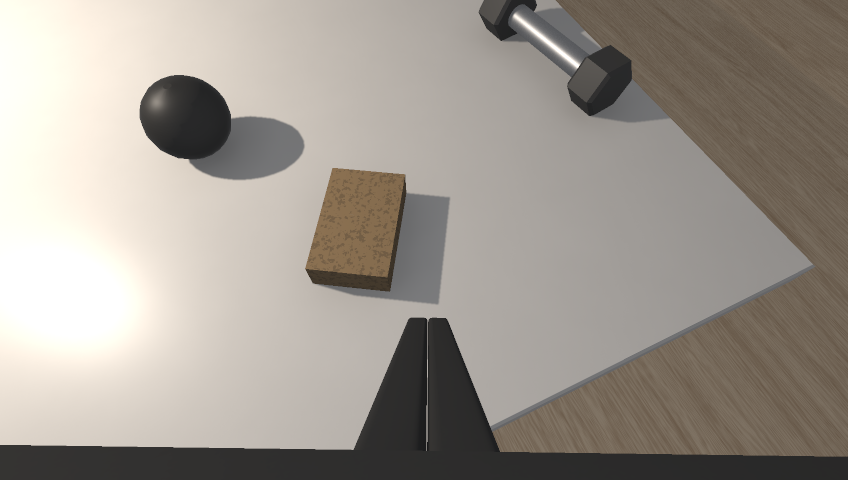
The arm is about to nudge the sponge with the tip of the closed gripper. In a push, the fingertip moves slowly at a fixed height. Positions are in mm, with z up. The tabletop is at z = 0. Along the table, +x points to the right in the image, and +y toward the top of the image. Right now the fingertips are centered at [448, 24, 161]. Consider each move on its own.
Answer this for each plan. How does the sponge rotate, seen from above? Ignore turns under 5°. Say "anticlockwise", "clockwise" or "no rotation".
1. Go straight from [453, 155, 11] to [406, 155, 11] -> no rotation
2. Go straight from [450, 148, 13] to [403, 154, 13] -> no rotation
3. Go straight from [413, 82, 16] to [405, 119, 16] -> no rotation
